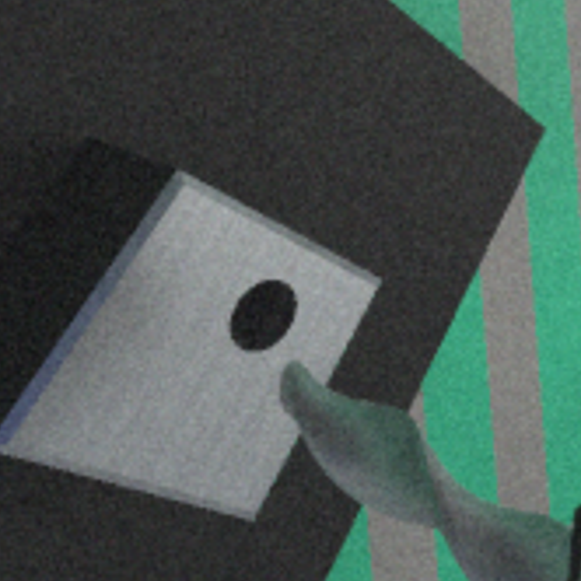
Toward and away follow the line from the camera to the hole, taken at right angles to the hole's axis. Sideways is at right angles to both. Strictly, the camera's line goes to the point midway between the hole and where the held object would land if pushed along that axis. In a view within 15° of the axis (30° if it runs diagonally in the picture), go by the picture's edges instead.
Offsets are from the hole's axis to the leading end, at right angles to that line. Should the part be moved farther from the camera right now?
Yes
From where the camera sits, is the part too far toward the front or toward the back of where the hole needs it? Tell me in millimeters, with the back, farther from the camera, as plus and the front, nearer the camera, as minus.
-4.7 mm
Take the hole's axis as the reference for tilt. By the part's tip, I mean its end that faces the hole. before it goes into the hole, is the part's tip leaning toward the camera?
yes
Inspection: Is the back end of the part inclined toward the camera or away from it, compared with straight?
The back end is inclined 14° away from the camera.
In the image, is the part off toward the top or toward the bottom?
Bottom
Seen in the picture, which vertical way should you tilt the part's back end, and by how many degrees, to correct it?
Up, 4°
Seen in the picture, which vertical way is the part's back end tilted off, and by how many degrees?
Down, 4°
